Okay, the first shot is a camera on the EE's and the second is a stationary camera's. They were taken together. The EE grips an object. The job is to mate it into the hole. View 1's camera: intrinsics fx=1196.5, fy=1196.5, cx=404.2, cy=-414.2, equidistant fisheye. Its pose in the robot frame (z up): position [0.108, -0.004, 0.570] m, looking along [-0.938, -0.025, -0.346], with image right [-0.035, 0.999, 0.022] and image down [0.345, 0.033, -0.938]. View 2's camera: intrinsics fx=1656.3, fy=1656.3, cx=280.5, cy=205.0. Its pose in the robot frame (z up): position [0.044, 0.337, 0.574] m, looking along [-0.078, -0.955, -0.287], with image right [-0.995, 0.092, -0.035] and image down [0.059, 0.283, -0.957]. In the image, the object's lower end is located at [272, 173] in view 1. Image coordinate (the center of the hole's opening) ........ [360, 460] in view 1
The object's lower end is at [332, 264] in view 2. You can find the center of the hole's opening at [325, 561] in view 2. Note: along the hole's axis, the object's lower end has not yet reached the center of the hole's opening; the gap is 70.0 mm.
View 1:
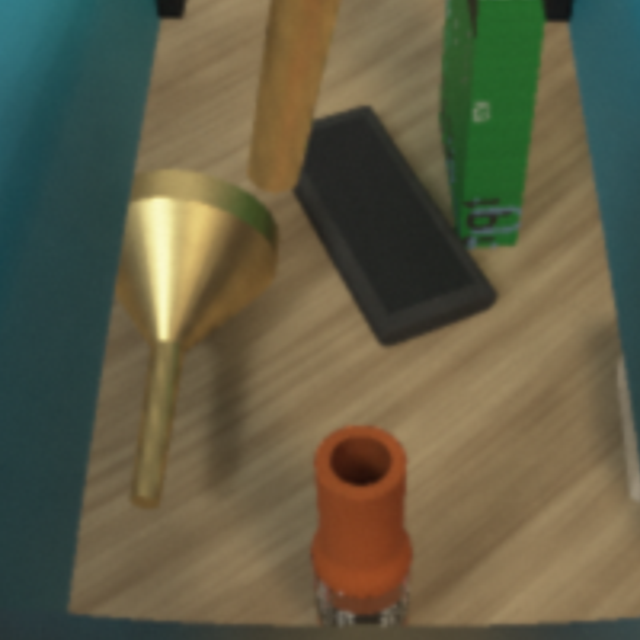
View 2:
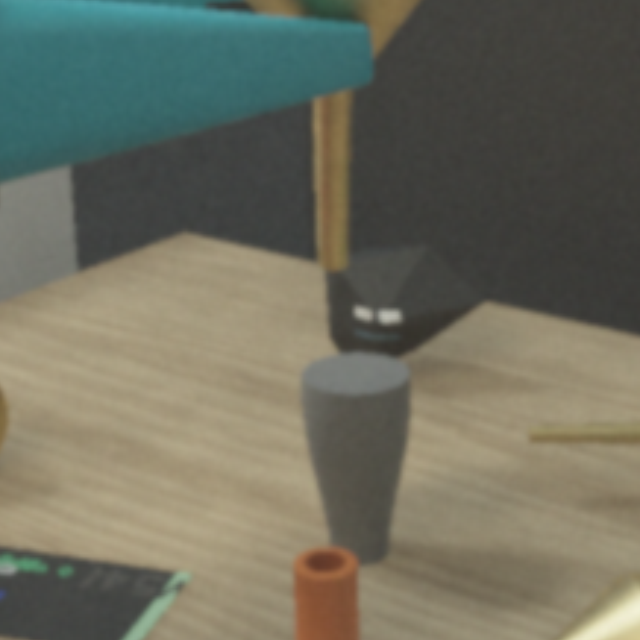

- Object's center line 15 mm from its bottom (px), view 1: [287, 95]
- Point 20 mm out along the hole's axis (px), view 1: [360, 404]
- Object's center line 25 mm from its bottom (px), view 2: [332, 165]
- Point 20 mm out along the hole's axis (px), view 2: [323, 484]
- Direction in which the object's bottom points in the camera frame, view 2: [0.01, 0.90, 0.44]
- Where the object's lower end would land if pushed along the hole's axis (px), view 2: [340, 537]
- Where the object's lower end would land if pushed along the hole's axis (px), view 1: [294, 432]
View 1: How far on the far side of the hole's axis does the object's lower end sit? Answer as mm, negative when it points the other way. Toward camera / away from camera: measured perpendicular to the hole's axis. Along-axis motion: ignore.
6.3
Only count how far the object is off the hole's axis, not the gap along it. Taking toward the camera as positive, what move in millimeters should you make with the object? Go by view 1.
6.3 mm
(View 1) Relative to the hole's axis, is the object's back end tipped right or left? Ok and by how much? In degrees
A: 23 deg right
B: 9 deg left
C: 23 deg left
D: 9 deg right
D
